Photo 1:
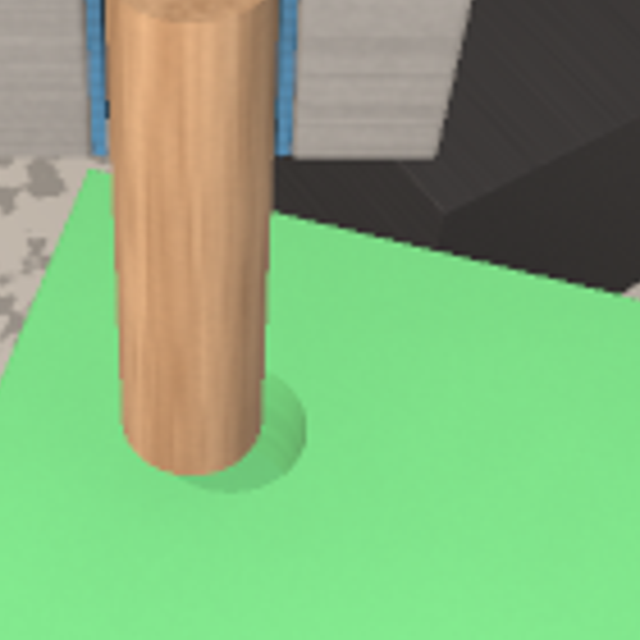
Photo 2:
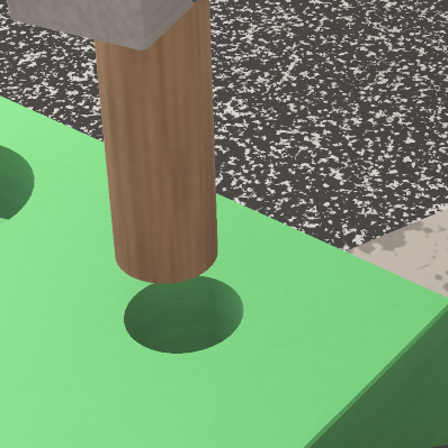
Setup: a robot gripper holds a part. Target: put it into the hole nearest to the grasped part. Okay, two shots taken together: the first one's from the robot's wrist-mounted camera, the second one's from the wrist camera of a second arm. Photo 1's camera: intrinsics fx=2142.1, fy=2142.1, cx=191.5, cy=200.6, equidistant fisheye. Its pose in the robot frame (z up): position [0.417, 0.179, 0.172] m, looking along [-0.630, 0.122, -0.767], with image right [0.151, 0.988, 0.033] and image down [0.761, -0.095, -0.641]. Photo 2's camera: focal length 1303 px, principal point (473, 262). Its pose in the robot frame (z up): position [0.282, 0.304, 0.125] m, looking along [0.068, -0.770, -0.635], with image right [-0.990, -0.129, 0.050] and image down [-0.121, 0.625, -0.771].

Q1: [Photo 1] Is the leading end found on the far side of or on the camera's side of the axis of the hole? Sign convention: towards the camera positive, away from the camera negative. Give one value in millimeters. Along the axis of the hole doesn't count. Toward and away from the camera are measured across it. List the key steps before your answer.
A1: Photo 1: leading end at (191, 418), hole at (228, 425)
Photo 2: leading end at (166, 251), hole at (184, 313)
Let g be the gap along the axis, d the offset away from photo 1's camera, and s the offset to the right in photo 1
s ≈ -2.9 mm
In photo 1 it looks 0.3 mm out along the axis: 0.56 g + 0.83 d + 0.01 s = 0.3
In photo 2 it looks 6.9 mm out along the axis: 0.75 g - 0.37 d - 0.55 s = 6.9
Solving: g = 5.5 mm, d = -3.3 mm
=> +3.3
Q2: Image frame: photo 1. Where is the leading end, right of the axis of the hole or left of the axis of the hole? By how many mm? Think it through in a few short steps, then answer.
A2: Leading end at (191, 418), hole at (228, 425)
Gap along the axis ≈ 5.4 mm
Pushed straight in, it lands at (189, 456)
Its miss has a component of 36.2 px left
Scale that way ≈ 12.43 px/mm
Offset = 36.2 / 12.43 = 2.9 mm
=> Left, 2.9 mm
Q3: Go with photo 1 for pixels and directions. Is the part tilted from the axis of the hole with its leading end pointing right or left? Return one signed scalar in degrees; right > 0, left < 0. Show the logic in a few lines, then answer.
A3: Leading end at (191, 418)
30 mm back along its center line: (191, 154)
If it were straight, that would be at (206, 166)
The difference has a component of 15.8 px left
At about 14.89 px/mm, that's 15.8 / 14.89 = 1.1 mm
Its top leans asin(1.1 / 30) = 2° that way, so its leading end points right
=> +2
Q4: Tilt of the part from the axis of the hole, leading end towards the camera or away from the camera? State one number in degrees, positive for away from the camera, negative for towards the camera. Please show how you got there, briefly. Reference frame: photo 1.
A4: If it were straight, the part would be seen about 34° from end-on
It's seen about 36° from end-on
Its top leans 36 - 34 = 2° away from the camera, so its leading end points towards the camera
=> -2
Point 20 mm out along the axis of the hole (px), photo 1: (240, 273)
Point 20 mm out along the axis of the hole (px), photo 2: (165, 163)
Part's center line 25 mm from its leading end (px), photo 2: (153, 49)
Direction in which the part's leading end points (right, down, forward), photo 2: [-0.09, 0.78, 0.62]
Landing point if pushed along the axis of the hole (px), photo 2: (171, 289)
